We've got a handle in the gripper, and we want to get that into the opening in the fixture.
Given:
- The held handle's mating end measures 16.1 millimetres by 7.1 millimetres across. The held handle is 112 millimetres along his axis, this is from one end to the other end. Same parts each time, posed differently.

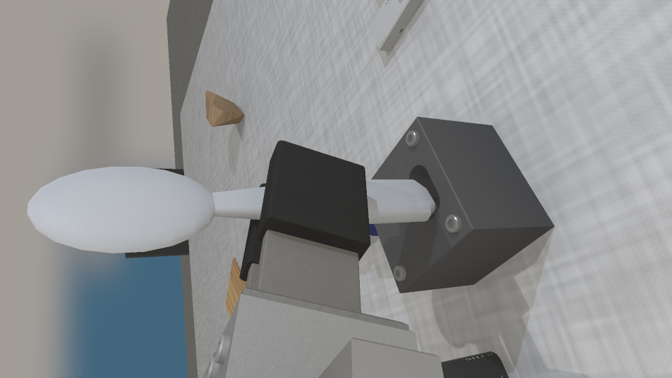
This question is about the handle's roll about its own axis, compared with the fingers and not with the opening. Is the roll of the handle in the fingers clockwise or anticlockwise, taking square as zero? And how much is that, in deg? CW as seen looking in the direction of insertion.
0°
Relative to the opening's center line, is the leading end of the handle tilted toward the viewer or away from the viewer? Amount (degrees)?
Toward, 2°
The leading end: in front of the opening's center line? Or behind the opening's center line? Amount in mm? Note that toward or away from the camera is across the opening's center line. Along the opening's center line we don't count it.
In front, 2.6 mm
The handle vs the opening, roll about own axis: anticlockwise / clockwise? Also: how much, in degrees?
Anticlockwise, 7°
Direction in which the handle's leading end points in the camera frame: [0.89, -0.01, 0.45]

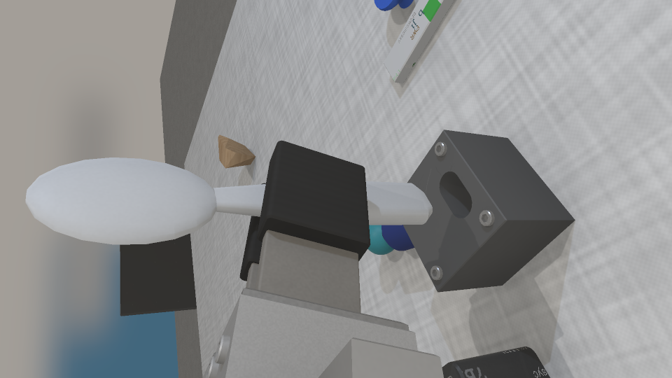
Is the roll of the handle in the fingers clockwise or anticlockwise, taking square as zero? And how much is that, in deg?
0°
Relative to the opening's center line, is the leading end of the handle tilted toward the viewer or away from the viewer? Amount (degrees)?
0°
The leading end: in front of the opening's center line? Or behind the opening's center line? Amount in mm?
In front, 8.5 mm
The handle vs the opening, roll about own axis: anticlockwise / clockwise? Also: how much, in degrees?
0°
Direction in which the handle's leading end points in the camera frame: [0.87, 0.03, 0.49]

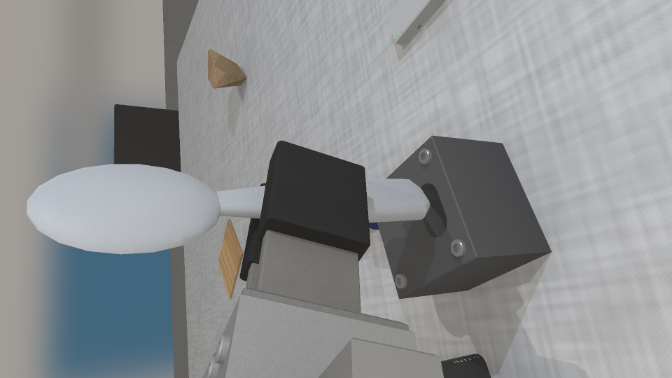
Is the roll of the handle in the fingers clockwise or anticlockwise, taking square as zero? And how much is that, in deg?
0°
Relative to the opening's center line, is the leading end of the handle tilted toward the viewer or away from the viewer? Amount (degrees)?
Away, 2°
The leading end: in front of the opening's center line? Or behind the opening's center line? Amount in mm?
In front, 2.3 mm
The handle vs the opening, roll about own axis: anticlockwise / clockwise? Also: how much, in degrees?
Anticlockwise, 14°
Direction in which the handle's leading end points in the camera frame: [0.85, -0.01, 0.53]

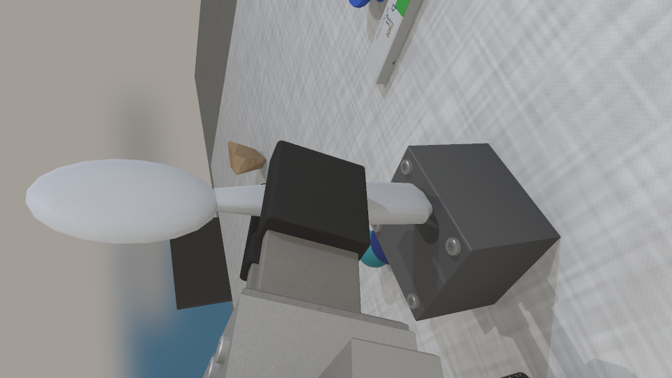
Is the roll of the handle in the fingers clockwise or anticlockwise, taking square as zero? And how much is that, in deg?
Anticlockwise, 2°
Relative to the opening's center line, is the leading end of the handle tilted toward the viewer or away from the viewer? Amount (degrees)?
Away, 6°
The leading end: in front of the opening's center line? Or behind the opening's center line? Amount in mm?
In front, 3.3 mm
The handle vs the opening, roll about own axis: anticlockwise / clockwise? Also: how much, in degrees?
Anticlockwise, 2°
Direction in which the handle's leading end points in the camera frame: [0.87, 0.03, 0.49]

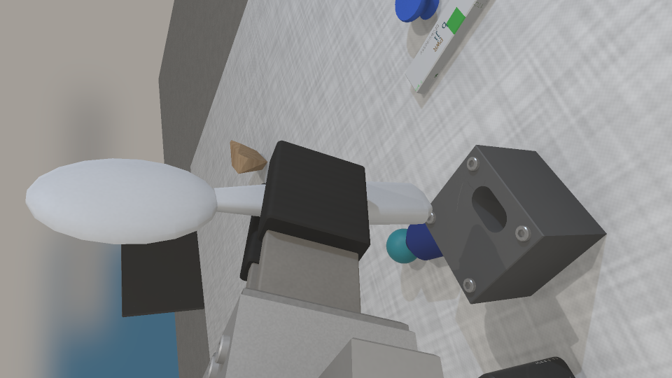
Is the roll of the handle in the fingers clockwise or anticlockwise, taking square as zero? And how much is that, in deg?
Anticlockwise, 1°
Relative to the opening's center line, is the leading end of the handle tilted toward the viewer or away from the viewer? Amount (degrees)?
0°
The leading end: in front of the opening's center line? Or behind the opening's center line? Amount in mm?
In front, 4.3 mm
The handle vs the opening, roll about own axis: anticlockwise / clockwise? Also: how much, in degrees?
Anticlockwise, 1°
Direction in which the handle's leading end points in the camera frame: [0.87, 0.03, 0.49]

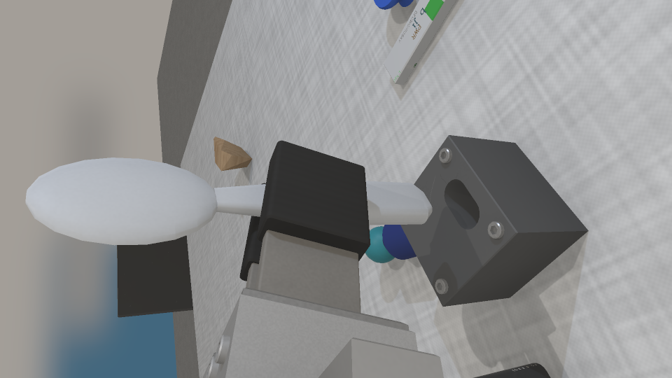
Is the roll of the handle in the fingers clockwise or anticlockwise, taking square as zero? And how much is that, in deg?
0°
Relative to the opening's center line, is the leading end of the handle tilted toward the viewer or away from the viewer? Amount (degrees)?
0°
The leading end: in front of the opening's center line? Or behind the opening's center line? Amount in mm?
0.0 mm
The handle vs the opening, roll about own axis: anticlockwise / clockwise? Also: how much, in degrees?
0°
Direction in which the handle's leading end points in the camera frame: [0.87, 0.03, 0.49]

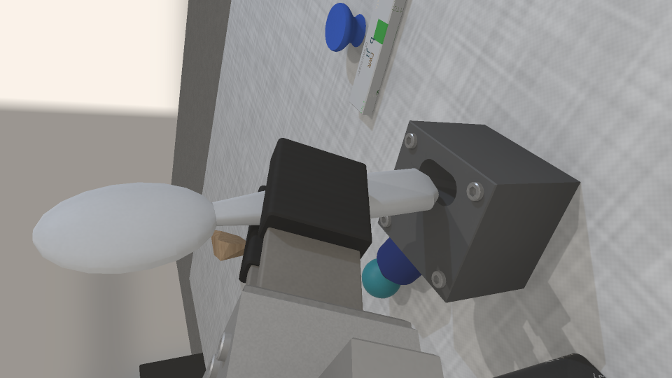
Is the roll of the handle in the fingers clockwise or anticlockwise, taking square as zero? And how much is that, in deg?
Clockwise, 1°
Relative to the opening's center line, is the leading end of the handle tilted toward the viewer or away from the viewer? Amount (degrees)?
Toward, 3°
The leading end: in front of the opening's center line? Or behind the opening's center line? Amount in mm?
Behind, 1.6 mm
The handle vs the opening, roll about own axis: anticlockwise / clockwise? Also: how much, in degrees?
Clockwise, 18°
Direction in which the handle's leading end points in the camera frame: [0.90, -0.10, 0.42]

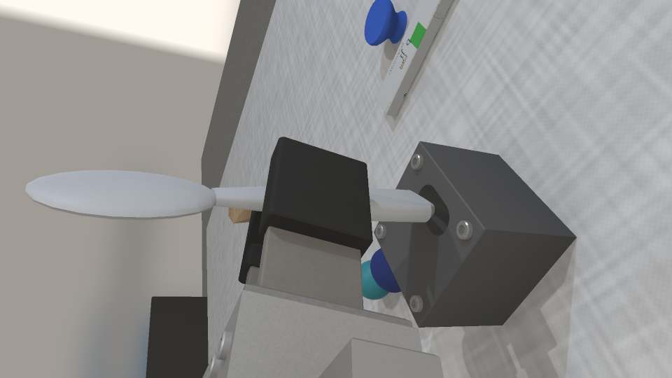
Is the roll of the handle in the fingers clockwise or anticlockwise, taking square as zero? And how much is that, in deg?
Anticlockwise, 25°
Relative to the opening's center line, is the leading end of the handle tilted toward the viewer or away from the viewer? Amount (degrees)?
Away, 4°
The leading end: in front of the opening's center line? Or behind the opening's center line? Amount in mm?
Behind, 3.0 mm
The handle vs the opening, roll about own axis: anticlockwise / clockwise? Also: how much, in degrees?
Anticlockwise, 17°
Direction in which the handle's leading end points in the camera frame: [0.88, 0.05, 0.47]
